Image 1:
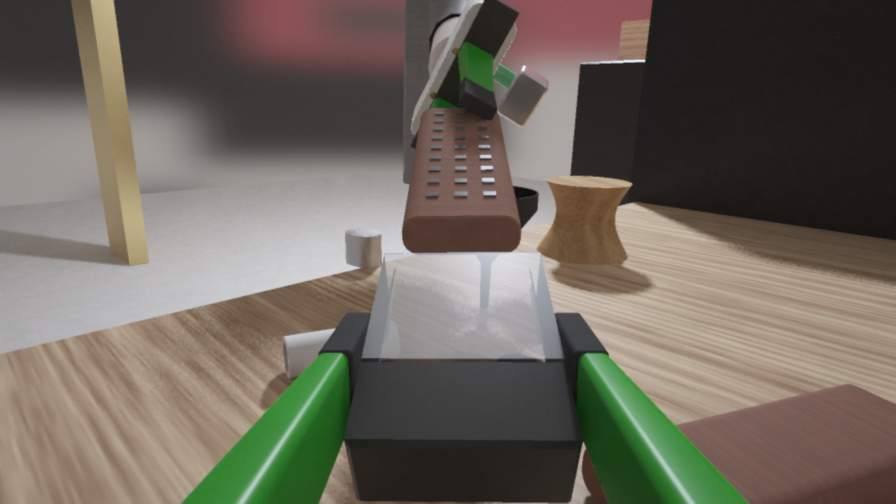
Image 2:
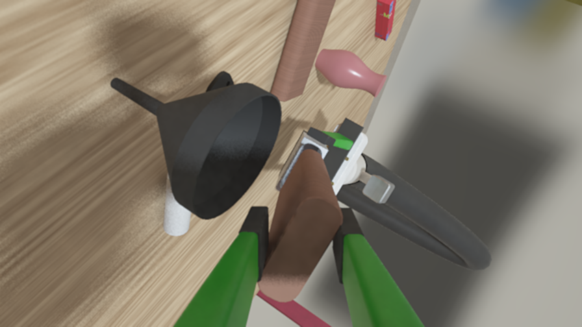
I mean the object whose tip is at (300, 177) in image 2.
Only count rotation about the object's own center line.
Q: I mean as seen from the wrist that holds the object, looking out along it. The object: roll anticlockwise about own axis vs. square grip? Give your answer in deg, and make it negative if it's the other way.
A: -28.6

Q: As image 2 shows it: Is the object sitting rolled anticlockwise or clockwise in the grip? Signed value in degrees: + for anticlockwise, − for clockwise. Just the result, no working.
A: -28.6

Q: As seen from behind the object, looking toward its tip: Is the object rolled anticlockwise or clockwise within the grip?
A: Clockwise

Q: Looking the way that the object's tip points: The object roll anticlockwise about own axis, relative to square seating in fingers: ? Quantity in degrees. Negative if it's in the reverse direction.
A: -28.6
